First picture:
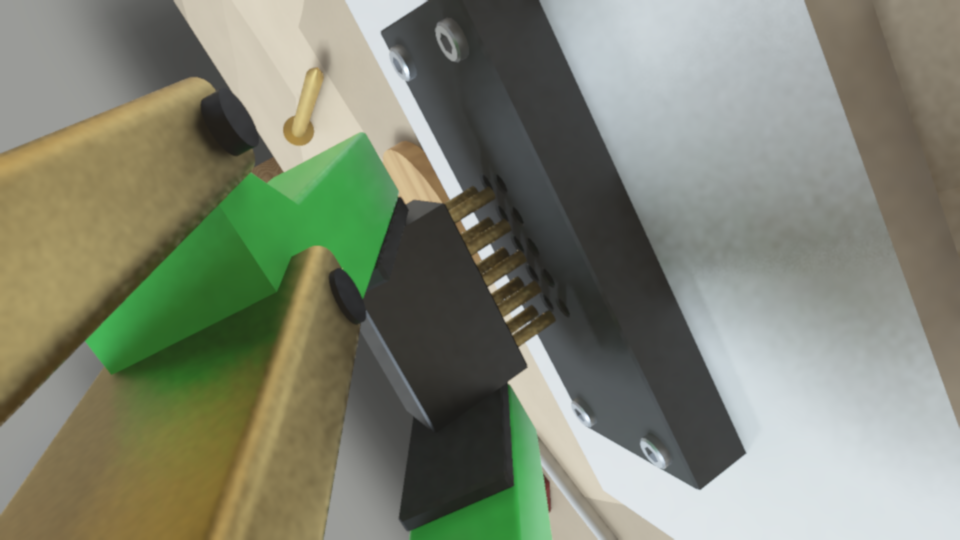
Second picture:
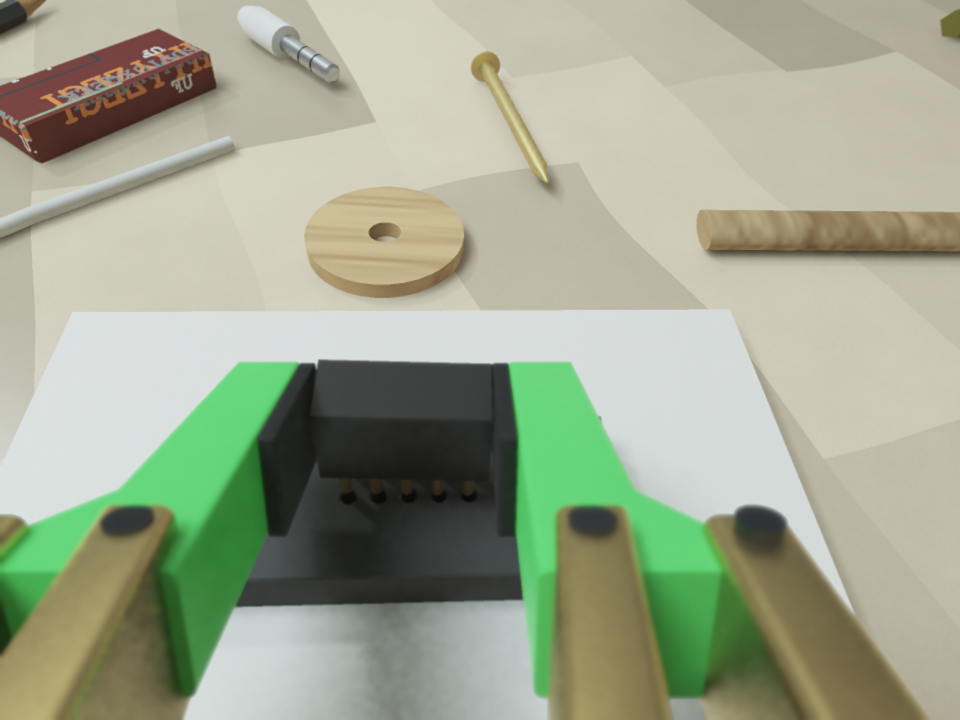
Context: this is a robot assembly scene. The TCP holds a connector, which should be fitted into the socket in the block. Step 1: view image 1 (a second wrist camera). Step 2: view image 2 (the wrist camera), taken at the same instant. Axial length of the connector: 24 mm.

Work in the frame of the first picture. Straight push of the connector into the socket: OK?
No. Turn the connector 2.4° counterclockwise, as seen from its back end. Then guide it straight in.
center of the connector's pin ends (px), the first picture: (513, 254)
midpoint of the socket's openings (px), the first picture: (524, 246)
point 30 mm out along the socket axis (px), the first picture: (346, 360)
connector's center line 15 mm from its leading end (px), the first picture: (428, 310)
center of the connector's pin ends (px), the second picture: (407, 476)
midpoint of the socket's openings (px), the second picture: (409, 483)
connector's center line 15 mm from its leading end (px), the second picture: (405, 424)
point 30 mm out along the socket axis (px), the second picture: (404, 365)
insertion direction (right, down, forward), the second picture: [-0.03, 0.68, 0.74]
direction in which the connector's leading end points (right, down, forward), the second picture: [-0.04, 0.65, 0.76]
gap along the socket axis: 2.0 mm
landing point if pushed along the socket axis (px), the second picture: (408, 482)
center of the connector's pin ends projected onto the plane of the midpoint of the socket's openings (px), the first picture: (525, 247)
